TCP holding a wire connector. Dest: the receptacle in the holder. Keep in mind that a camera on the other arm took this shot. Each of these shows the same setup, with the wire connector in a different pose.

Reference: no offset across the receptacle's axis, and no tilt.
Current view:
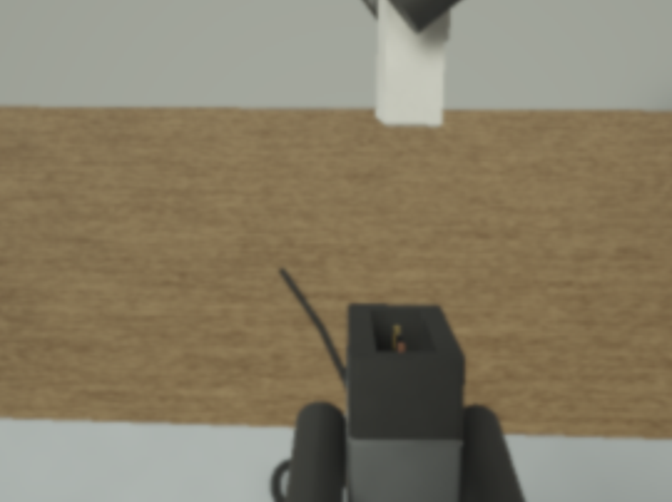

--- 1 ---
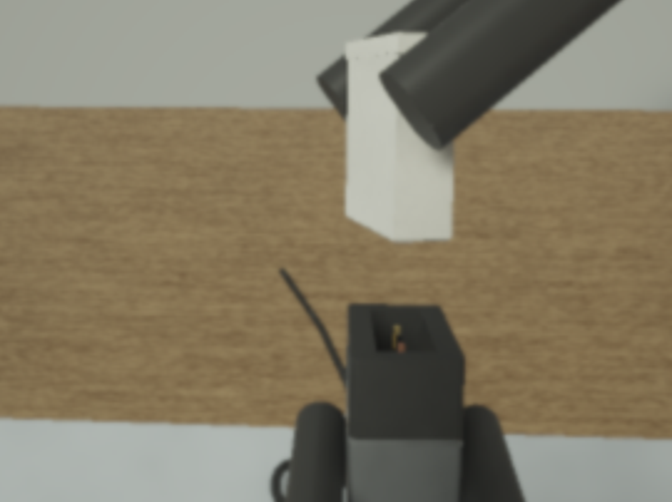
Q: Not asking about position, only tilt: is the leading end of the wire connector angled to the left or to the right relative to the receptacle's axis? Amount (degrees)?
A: 0°
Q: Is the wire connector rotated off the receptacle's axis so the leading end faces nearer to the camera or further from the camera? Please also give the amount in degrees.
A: 0°
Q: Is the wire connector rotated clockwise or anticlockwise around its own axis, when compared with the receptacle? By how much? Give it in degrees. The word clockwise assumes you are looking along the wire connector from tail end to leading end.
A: Anticlockwise, 14°
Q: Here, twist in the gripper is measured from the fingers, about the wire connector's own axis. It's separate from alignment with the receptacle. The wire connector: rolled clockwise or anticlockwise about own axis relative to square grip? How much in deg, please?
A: 0°
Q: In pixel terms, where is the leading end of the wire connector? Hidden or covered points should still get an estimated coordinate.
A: (394, 228)
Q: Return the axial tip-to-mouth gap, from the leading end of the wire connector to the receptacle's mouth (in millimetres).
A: 15 mm

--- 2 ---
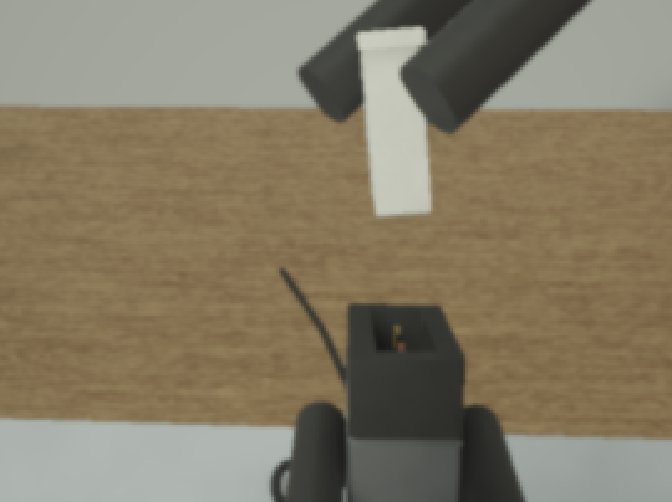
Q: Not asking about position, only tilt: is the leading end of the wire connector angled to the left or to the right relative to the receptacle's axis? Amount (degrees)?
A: Right, 6°
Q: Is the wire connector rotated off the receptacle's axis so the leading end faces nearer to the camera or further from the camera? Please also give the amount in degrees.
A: Further, 3°
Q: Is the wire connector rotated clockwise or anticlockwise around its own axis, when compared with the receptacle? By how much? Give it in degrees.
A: Clockwise, 1°
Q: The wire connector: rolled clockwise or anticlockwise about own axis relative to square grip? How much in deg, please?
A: Clockwise, 29°
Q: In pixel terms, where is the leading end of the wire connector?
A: (399, 201)
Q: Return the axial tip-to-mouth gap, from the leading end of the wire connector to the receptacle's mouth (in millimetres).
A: 17 mm

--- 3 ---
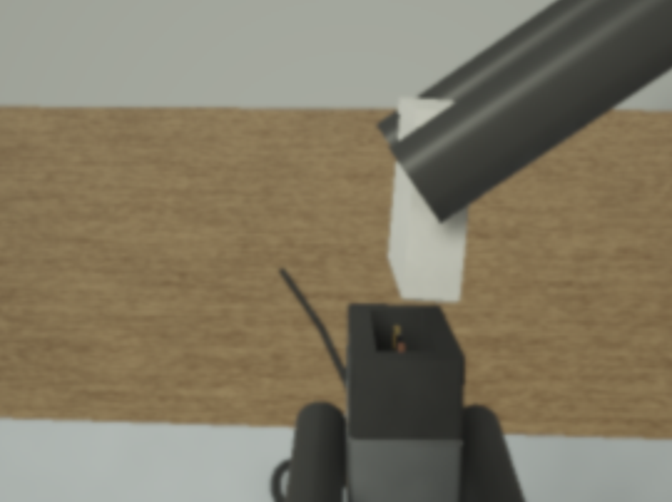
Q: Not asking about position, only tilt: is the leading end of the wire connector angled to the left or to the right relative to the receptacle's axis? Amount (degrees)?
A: Left, 3°
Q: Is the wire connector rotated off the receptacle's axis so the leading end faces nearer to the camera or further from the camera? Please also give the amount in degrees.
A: Further, 2°
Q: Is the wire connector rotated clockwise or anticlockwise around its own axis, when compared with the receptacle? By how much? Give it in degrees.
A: Anticlockwise, 1°
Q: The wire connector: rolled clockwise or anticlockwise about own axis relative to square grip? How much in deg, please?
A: Anticlockwise, 1°
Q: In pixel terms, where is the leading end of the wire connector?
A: (420, 279)
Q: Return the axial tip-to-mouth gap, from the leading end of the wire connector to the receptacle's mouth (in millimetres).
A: 7 mm

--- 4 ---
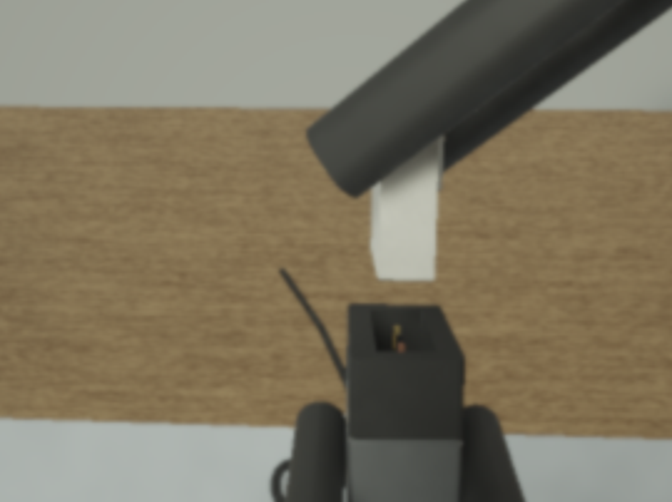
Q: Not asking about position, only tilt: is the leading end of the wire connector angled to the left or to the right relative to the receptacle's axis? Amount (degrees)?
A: 0°
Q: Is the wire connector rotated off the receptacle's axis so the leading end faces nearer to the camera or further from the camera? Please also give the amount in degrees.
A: 0°
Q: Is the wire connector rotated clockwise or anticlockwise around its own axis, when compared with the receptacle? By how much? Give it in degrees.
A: 0°
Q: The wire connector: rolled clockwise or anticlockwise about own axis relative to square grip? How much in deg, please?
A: Anticlockwise, 25°
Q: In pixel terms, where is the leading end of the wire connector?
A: (399, 264)
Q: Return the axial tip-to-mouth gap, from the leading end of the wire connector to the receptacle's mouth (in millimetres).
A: 9 mm

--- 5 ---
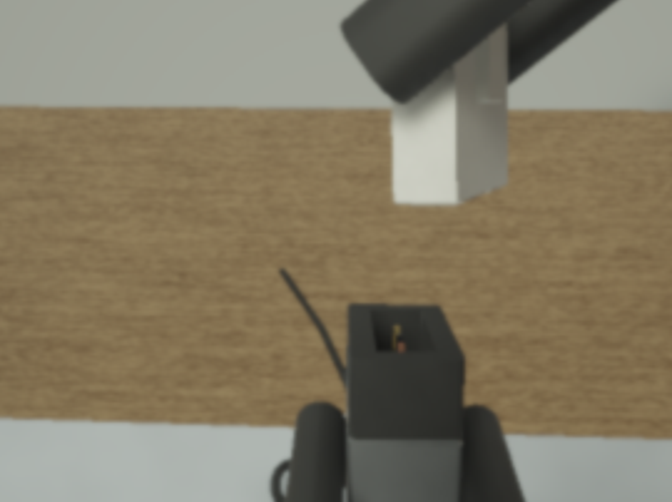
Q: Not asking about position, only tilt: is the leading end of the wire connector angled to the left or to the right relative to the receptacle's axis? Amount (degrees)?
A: Right, 3°
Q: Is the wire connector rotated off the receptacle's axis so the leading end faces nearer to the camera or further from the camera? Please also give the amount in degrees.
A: 0°
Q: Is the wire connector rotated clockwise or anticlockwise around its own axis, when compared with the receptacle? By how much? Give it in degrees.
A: Clockwise, 26°
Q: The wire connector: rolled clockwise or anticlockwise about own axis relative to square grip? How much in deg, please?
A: 0°
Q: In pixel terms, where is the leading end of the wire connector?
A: (455, 194)
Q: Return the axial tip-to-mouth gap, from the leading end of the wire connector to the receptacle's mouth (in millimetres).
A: 20 mm

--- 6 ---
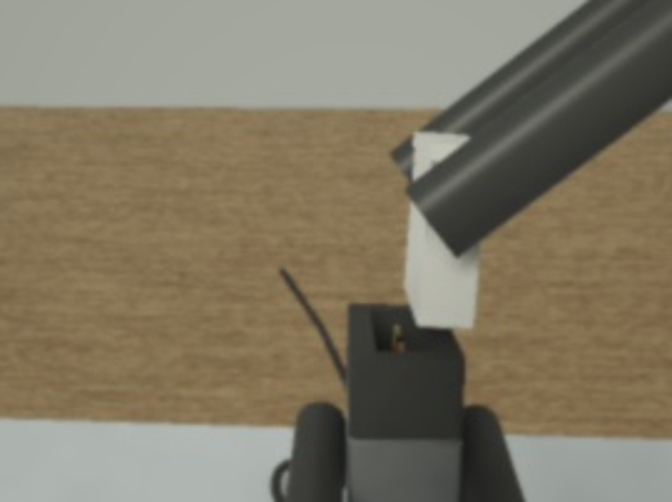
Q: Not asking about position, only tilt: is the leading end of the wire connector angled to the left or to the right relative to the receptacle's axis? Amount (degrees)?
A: Left, 3°
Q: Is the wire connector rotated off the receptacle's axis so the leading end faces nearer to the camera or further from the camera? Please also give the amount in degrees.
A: 0°
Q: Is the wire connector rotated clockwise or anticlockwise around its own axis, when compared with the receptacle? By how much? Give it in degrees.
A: 0°
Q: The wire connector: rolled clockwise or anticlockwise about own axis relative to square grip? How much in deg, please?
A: 0°
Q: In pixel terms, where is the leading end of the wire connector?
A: (435, 307)
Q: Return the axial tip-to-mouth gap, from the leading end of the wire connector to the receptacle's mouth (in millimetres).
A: 3 mm

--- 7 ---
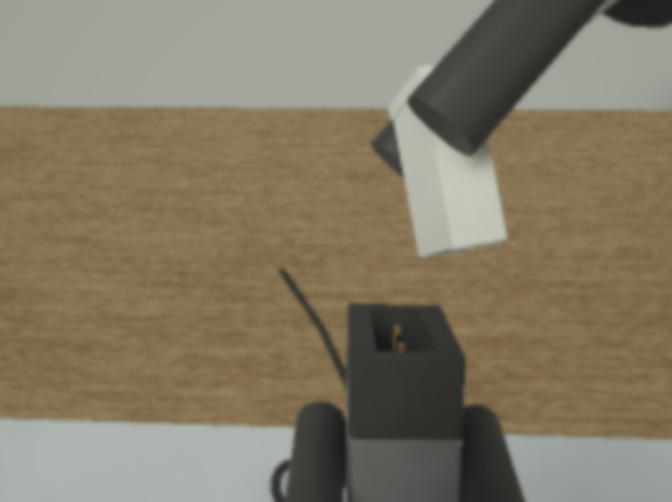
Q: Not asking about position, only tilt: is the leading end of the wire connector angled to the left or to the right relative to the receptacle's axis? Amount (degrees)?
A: Right, 12°
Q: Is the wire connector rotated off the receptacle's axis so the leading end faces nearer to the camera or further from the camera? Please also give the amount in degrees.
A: Nearer, 12°
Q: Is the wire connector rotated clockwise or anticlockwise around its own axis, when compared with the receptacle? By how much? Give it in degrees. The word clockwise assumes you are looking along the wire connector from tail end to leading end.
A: Anticlockwise, 7°
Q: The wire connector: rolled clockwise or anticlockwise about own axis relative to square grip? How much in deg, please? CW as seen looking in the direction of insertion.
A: 0°
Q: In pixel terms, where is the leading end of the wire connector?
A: (459, 250)
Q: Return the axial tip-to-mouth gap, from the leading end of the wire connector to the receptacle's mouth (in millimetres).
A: 11 mm
